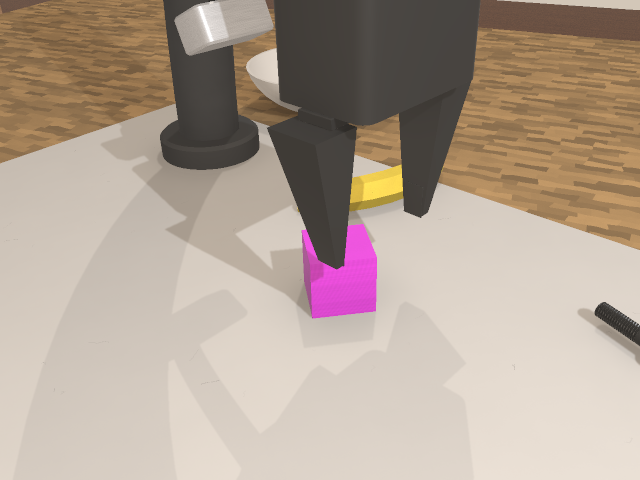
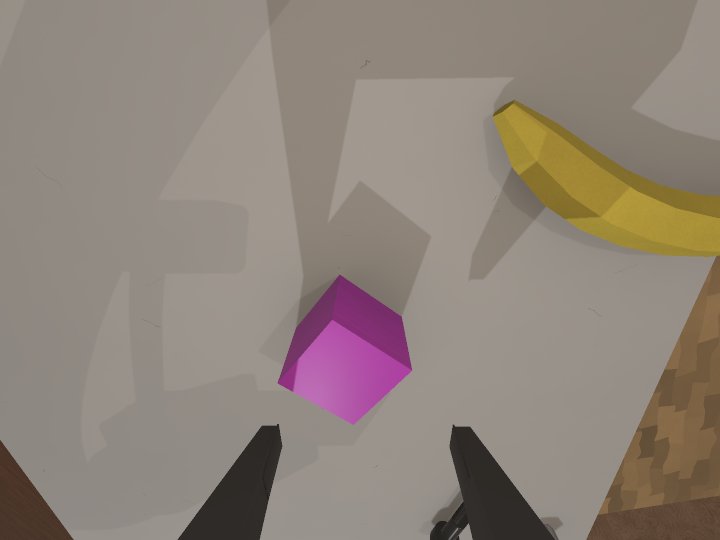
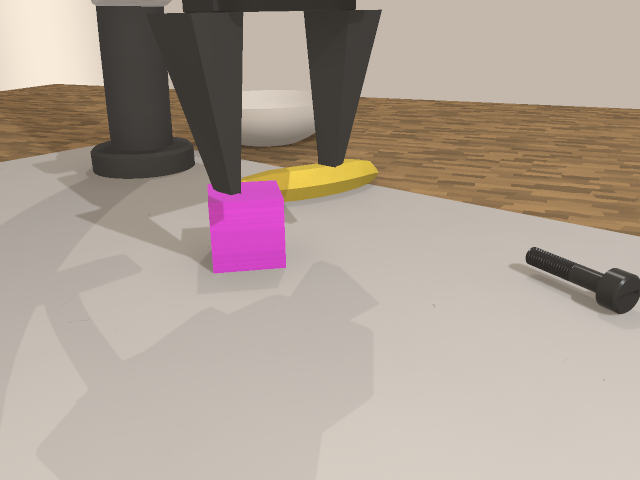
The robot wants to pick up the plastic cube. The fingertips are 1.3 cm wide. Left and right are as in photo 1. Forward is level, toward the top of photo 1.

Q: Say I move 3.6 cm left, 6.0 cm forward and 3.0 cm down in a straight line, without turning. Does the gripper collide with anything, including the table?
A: Yes.
